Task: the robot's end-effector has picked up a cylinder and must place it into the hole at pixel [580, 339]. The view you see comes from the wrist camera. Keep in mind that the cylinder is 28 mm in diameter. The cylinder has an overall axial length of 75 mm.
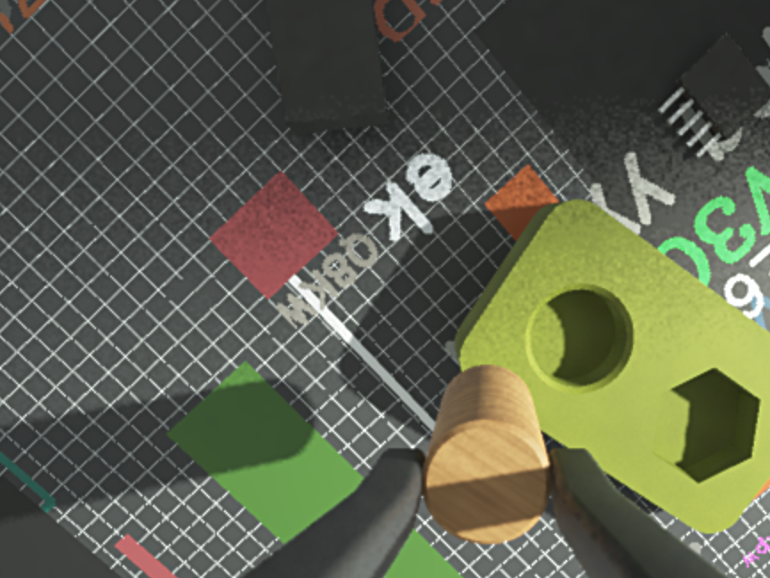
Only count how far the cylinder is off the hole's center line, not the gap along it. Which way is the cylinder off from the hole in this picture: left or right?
left

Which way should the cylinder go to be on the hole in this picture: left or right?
right

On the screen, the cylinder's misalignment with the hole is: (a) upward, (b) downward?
(b) downward

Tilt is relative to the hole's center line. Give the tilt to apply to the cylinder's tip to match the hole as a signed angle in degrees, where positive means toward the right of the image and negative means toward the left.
-6°

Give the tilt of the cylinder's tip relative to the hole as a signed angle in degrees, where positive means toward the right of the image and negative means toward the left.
+6°
